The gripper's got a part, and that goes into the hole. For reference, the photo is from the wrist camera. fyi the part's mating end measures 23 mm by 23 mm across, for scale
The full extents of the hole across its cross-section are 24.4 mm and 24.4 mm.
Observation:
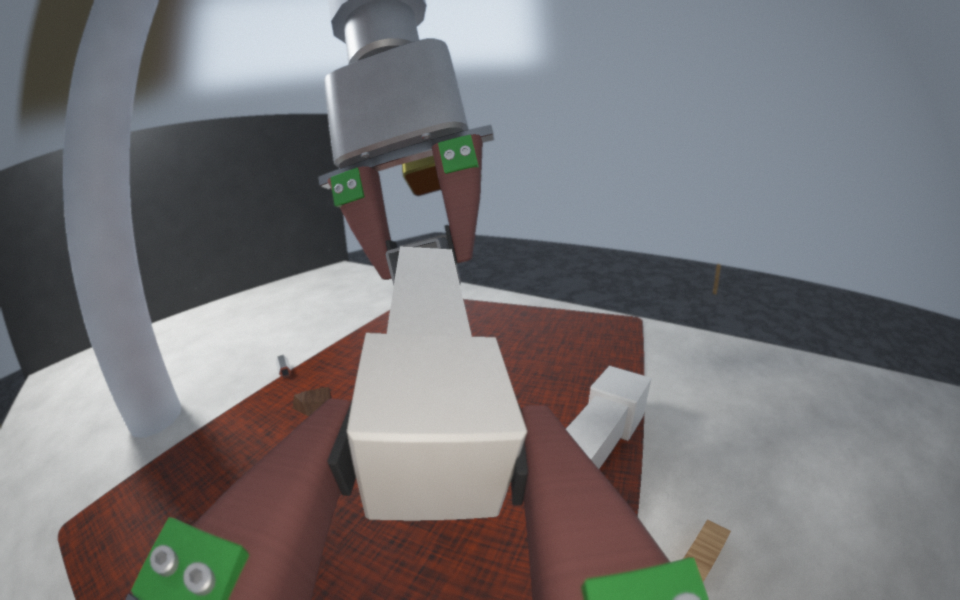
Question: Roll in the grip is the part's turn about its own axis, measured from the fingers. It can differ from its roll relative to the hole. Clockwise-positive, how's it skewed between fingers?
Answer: +6.9°
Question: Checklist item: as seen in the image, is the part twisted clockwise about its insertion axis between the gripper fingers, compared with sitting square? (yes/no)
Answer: Yes
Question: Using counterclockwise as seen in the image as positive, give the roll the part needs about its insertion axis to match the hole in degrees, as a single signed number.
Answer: 19.9
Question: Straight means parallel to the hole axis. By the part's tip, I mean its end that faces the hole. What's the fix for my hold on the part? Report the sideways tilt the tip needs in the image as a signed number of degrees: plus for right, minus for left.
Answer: 12.1°
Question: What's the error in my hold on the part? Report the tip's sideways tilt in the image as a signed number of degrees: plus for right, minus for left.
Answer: -12.1°
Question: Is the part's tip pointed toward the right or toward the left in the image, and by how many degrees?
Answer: Toward the left, 12.1°
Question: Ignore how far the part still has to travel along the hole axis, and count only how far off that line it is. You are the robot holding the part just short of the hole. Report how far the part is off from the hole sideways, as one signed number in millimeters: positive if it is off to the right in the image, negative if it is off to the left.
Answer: +4.8 mm
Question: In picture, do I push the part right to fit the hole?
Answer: No
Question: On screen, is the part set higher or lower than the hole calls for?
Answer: higher
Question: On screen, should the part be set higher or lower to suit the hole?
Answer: lower
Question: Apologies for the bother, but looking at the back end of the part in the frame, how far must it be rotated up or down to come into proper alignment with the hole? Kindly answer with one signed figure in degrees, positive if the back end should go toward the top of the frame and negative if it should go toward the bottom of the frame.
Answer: +17.0°
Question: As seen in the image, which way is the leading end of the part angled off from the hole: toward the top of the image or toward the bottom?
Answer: top
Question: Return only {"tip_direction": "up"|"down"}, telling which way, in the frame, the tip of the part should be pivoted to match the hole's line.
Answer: {"tip_direction": "down"}
